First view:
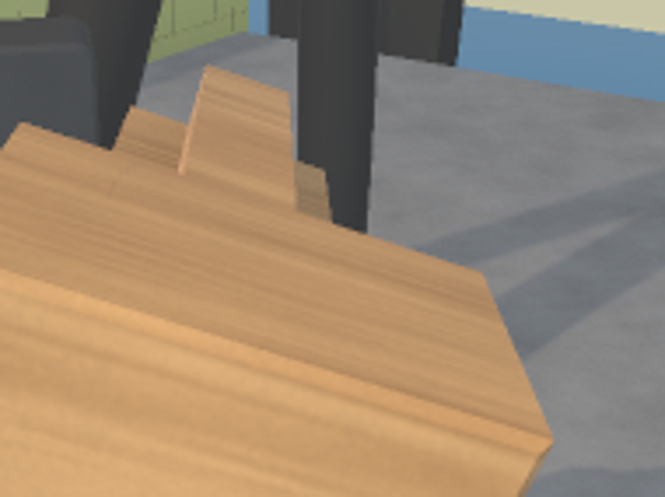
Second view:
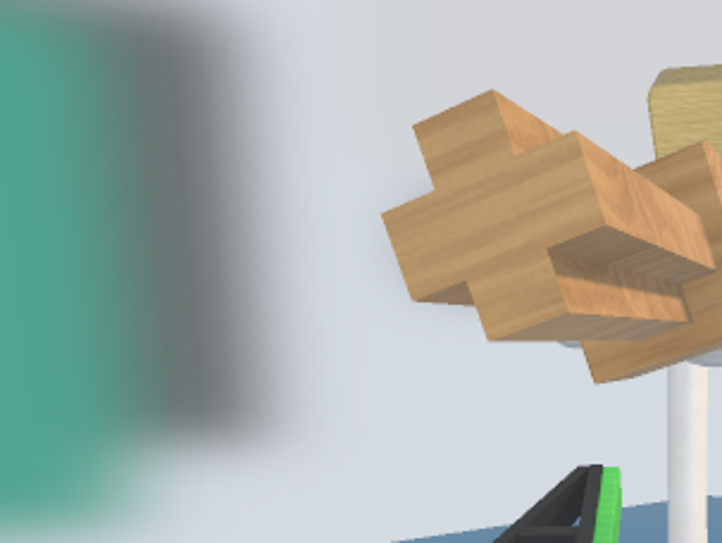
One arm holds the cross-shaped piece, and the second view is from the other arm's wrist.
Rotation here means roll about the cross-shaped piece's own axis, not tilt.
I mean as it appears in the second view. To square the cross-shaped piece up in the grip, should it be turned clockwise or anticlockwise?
clockwise

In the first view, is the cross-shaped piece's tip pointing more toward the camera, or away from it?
away

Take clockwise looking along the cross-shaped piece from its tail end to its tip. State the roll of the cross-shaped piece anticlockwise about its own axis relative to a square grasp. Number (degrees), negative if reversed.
-17

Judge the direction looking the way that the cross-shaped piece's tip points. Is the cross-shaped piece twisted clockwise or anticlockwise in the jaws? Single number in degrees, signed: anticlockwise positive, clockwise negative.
-17

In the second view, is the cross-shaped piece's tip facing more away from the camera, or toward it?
toward

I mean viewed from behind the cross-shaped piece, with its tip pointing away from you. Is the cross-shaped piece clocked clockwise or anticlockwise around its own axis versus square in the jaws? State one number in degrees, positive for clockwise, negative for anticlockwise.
17
